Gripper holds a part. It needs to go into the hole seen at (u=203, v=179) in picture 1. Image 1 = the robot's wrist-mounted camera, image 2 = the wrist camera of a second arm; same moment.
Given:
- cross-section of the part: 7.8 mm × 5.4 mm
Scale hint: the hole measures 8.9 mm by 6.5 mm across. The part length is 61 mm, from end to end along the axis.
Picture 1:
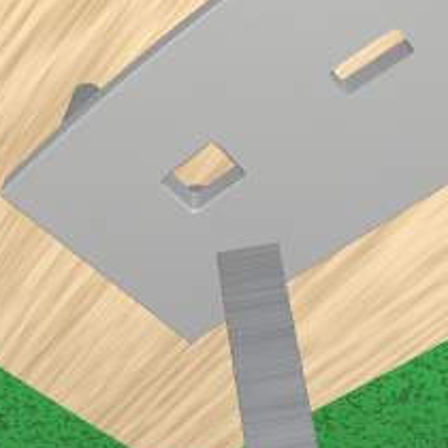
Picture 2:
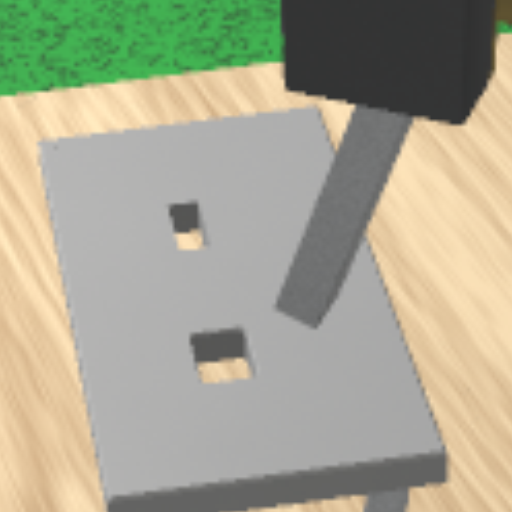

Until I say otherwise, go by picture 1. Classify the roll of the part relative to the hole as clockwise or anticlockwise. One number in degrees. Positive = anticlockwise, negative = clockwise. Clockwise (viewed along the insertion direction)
-33

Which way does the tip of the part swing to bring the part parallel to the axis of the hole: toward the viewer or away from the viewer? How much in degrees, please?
Away, 17°

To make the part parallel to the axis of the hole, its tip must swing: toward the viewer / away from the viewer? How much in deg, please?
Away, 17°

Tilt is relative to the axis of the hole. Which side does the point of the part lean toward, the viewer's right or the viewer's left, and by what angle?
The viewer's left, 6°

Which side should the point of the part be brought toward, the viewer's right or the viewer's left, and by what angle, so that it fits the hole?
The viewer's right, 6°

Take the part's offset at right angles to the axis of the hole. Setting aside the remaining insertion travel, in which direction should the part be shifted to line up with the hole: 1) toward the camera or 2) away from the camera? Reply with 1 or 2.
1

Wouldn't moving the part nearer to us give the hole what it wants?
Yes

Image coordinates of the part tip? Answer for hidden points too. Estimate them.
(248, 259)

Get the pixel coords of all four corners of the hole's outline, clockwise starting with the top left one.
(160, 182), (212, 142), (246, 176), (194, 213)

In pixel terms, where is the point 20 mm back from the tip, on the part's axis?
(273, 404)

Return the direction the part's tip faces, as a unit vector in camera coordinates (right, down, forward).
[-0.16, -0.89, 0.42]

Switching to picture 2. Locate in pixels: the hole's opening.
(223, 354)

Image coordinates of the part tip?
(306, 301)

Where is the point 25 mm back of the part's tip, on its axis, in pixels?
(378, 128)

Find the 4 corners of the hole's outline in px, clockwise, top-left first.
(190, 334), (244, 327), (258, 375), (202, 382)

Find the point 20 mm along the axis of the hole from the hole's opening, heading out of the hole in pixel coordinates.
(218, 213)

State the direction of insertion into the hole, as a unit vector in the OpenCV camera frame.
[0.05, 0.73, 0.68]

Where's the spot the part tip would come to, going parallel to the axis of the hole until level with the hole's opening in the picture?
(306, 347)

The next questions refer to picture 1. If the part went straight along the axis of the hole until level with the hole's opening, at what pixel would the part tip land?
(246, 227)

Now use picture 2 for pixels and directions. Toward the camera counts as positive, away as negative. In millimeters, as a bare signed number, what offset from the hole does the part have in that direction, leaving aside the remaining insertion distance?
-0.9
